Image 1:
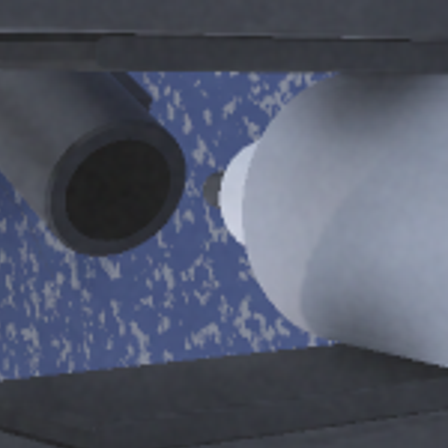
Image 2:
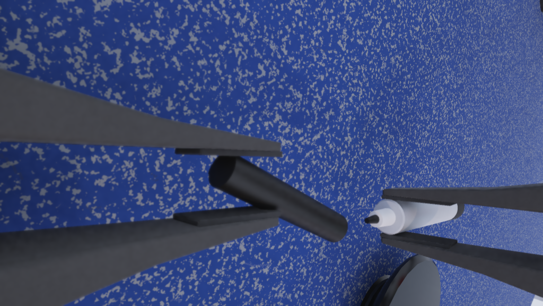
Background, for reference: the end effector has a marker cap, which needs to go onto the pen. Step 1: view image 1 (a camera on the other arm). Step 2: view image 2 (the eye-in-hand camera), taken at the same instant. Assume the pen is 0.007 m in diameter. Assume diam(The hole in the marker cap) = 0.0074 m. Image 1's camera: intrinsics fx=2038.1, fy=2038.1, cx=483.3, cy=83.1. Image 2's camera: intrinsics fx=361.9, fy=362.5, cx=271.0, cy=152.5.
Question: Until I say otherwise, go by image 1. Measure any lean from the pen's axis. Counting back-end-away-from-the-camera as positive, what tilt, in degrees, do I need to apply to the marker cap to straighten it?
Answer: 4 degrees

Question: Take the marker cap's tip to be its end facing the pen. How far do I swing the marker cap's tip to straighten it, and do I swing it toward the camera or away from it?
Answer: 4°, toward the camera

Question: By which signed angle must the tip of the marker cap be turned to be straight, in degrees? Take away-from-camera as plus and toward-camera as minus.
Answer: -4°

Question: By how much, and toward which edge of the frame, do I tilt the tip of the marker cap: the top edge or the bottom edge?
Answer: 23° toward the top edge

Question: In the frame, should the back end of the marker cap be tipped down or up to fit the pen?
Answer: down

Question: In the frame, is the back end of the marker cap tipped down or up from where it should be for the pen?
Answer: up

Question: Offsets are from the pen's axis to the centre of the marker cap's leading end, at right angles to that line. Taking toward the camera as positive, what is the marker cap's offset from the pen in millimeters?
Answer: -1.8 mm

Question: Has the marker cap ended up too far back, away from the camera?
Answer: Yes

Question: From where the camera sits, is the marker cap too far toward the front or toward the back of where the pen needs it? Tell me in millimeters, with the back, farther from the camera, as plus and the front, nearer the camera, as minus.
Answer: +1.8 mm

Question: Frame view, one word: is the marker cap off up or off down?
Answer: down

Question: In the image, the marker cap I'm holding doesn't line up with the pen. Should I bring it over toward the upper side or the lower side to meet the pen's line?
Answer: upper

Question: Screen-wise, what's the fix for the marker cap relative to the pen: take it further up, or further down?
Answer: Take it further up on the screen.
